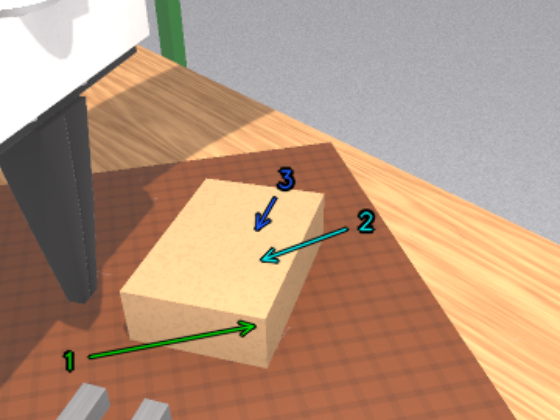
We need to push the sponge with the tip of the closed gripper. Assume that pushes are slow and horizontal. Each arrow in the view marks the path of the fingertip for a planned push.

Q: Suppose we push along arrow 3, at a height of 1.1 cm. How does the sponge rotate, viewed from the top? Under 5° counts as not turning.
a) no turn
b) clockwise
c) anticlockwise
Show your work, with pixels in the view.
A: The push goes from [274, 198] to [257, 228].
In the view, it goes mostly down.
The center of mass is at [233, 262]. Projected to the push's height, it's at [233, 267].
The push's line passes through the center of mass.
Pushing down, through the center of mass, slides it with almost no turn.
Answer: a
